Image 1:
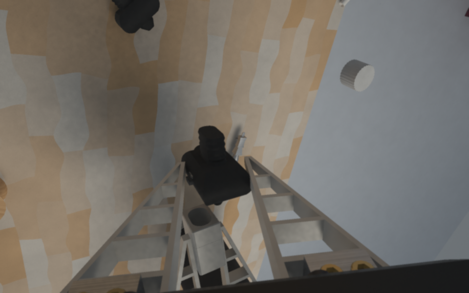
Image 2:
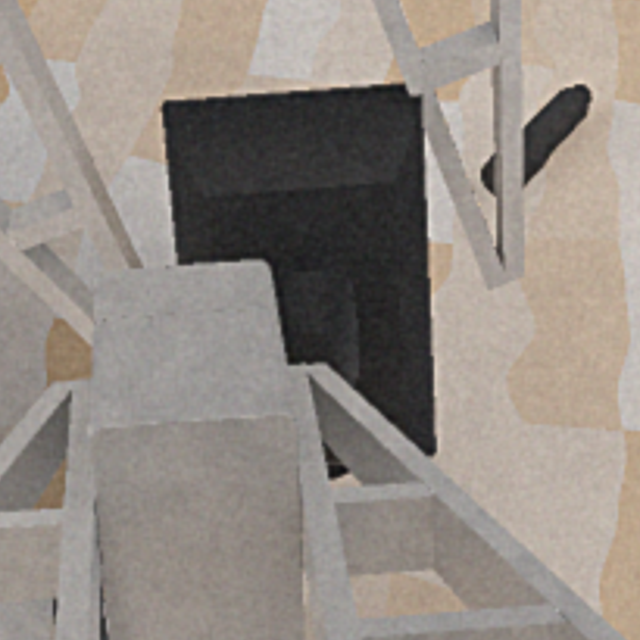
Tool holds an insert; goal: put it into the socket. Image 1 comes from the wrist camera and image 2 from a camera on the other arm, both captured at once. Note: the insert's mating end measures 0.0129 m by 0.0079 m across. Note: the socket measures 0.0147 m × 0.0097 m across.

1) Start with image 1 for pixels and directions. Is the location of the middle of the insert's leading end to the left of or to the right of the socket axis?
Right

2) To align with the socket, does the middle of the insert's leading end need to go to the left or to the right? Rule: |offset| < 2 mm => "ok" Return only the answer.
Left

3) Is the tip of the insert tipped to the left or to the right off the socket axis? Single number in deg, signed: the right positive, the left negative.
-2

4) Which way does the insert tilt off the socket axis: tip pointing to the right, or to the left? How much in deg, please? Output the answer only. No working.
2° left

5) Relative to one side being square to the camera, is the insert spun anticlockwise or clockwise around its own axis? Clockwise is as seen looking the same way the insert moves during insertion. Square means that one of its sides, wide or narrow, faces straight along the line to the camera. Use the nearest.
Anticlockwise

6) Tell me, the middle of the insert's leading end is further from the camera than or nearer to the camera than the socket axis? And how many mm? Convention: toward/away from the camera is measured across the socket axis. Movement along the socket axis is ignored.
4.7 mm further

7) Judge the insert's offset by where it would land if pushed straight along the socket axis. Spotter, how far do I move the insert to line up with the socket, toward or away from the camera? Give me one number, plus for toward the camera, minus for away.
+4.7 mm

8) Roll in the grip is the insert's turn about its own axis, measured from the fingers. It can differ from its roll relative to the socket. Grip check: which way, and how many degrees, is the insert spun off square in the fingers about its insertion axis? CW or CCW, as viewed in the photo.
CCW 18°

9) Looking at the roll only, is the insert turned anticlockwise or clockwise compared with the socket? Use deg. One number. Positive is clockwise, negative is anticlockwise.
2
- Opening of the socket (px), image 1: (199, 216)
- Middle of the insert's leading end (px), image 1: (216, 202)
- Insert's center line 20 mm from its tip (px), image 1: (213, 165)
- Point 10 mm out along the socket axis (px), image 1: (196, 198)
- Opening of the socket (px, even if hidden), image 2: (189, 371)
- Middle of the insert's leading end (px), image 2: (313, 367)
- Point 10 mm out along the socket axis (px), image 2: (185, 318)
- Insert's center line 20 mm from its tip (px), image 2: (302, 266)
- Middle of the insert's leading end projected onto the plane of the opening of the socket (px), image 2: (317, 385)
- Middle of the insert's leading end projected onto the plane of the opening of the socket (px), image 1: (217, 207)

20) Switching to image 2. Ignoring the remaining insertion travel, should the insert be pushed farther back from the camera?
No.

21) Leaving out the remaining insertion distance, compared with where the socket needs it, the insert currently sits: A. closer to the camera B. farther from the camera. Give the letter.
B
